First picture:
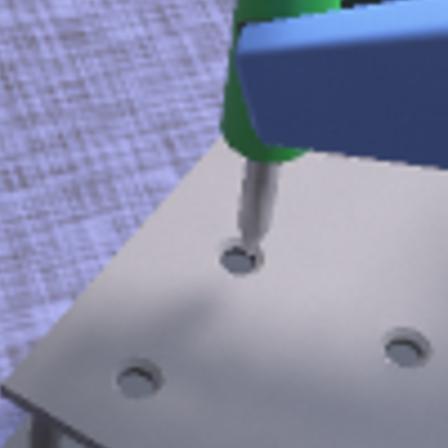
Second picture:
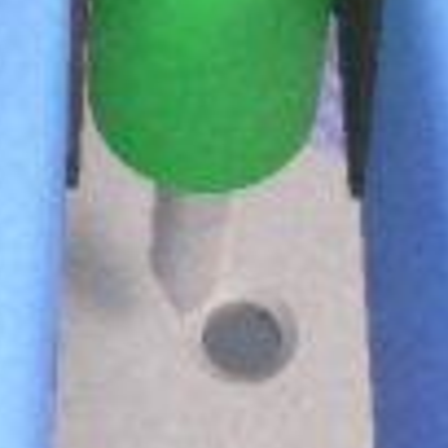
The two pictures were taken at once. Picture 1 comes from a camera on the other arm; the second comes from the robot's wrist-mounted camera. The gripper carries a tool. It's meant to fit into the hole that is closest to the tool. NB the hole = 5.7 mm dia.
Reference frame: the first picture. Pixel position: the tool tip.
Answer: (249, 255)
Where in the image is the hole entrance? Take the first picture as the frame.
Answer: (238, 256)
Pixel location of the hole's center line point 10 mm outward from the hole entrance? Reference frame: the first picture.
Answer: (247, 216)
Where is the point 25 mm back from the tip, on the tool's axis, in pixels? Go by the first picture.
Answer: (265, 146)
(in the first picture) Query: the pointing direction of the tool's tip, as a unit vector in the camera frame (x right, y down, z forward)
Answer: [0.05, 0.63, 0.78]
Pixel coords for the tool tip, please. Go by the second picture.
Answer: (184, 313)
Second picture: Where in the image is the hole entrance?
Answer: (242, 331)
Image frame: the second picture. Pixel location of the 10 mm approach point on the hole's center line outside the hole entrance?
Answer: (250, 270)
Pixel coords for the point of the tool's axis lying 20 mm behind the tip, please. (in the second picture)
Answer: (196, 167)
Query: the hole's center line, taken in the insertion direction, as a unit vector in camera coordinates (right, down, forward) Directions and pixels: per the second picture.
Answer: [-0.02, 0.63, 0.78]
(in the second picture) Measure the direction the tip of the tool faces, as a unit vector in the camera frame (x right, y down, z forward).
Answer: [-0.01, 0.65, 0.76]
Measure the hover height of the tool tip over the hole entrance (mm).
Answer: 6.2
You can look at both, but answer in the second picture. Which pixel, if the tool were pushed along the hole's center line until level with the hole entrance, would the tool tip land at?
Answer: (180, 350)
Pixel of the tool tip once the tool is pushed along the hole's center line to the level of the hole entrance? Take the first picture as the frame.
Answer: (244, 279)
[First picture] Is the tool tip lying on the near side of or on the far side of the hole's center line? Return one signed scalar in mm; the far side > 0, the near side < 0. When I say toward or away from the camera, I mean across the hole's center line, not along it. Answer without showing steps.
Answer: -4.4
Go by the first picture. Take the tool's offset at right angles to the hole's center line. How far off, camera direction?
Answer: 4.4 mm too close to the camera.
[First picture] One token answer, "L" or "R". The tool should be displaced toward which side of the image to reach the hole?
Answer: L
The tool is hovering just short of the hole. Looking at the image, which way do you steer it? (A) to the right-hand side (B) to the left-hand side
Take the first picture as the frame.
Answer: B
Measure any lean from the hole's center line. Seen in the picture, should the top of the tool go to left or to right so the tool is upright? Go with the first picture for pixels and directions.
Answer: right
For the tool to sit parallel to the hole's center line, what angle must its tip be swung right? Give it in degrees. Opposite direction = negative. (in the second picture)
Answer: 0
